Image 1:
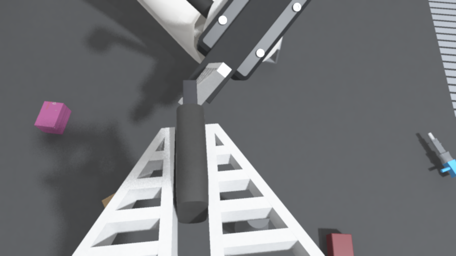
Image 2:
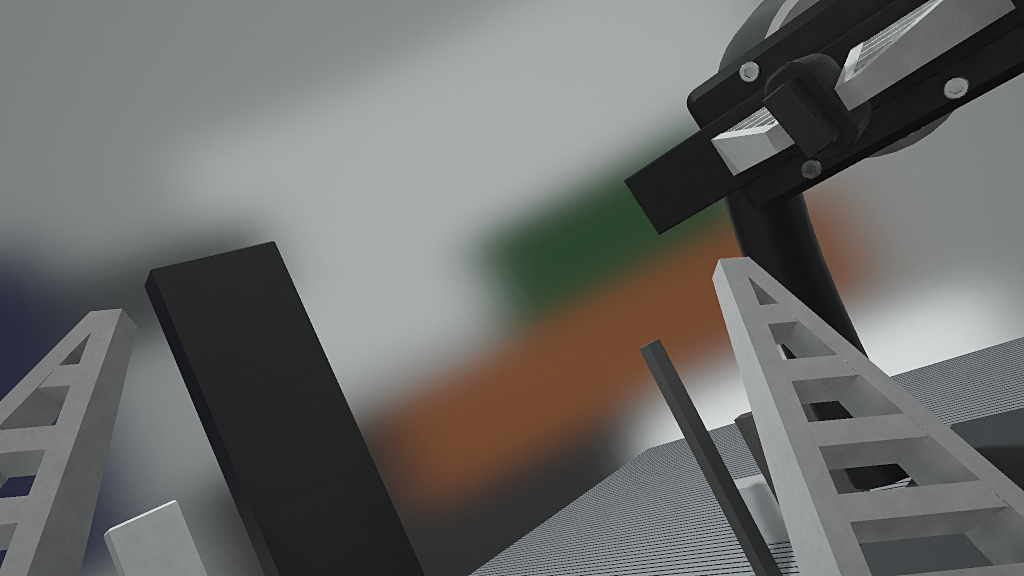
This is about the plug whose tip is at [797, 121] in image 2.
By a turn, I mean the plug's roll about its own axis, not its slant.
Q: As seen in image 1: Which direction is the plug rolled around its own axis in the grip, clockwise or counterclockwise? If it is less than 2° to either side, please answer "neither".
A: Clockwise
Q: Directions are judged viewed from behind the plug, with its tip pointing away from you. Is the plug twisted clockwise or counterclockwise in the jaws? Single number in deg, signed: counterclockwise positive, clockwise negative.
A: -7.2
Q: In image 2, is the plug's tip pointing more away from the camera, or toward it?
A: Toward
